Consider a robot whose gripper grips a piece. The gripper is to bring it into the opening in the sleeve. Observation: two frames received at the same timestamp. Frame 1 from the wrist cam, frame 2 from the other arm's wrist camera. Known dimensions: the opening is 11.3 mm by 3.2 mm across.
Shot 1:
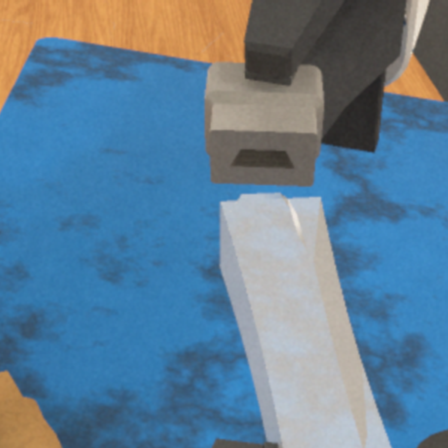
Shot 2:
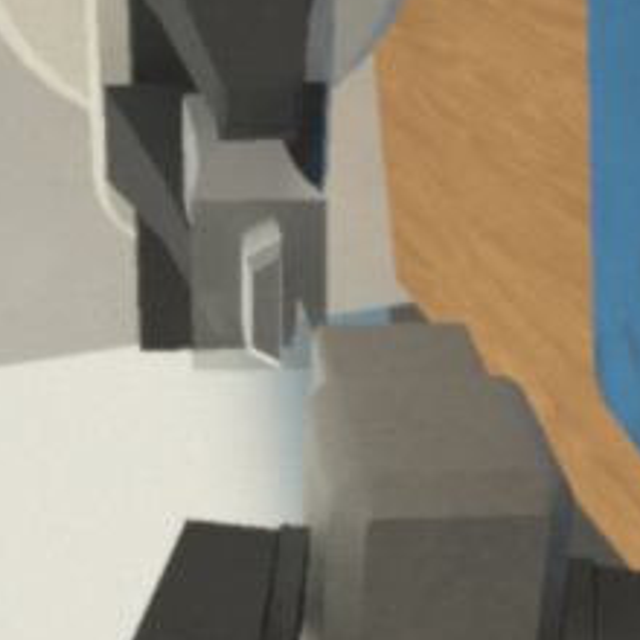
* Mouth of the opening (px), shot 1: (262, 158)
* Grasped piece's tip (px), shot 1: (260, 199)
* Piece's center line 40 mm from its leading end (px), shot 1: (310, 391)
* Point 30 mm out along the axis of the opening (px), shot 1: (260, 263)
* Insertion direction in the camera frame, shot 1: [0.01, -0.73, 0.68]
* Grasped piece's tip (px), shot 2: (265, 310)
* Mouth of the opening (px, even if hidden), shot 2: (384, 450)
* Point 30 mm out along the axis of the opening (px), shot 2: (331, 277)
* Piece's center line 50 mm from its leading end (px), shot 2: (239, 195)
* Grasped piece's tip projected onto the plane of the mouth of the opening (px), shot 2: (293, 447)
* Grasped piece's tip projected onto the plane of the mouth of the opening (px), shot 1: (261, 125)
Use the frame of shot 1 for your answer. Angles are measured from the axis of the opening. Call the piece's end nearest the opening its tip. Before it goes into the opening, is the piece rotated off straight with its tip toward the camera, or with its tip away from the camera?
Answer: It's rotated with its tip toward the camera.
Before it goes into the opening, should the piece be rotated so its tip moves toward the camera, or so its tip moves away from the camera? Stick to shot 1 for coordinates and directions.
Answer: It should be rotated so its tip moves away from the camera.
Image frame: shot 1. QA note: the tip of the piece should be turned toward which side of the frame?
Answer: Right
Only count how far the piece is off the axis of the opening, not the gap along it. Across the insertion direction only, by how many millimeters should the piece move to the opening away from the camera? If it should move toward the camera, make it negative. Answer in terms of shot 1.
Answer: +6 mm
